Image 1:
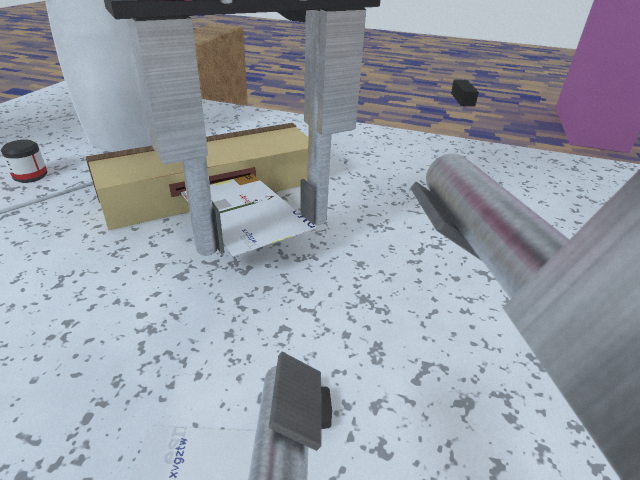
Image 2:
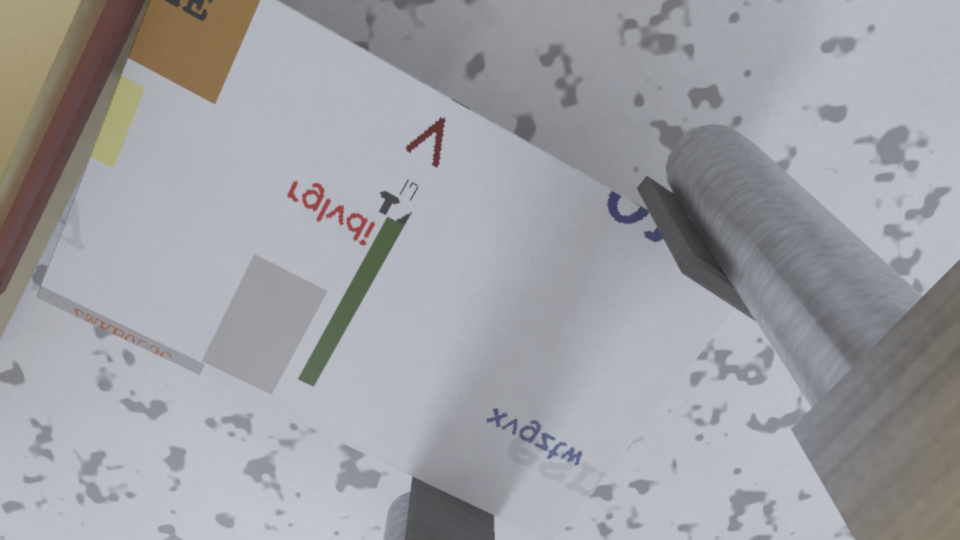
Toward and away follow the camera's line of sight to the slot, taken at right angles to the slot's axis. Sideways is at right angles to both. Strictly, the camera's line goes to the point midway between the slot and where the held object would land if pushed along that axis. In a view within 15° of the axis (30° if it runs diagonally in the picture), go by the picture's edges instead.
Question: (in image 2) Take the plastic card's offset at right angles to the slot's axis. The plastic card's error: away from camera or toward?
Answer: Toward the camera.

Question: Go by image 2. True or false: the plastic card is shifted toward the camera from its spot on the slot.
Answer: True

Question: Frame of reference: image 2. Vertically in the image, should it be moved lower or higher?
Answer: Lower

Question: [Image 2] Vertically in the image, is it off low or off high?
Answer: High

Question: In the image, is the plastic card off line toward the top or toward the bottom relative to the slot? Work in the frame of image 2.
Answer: Toward the top

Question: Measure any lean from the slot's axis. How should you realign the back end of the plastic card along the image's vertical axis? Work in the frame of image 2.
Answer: Tilt it down

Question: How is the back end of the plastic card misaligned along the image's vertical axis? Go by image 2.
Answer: Tilted up

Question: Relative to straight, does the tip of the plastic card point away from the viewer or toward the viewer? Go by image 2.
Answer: away

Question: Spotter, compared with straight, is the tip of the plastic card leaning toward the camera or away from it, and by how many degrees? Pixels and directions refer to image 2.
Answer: Away from the camera, 4°

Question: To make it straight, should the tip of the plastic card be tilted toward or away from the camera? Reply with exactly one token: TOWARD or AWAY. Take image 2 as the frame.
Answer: TOWARD
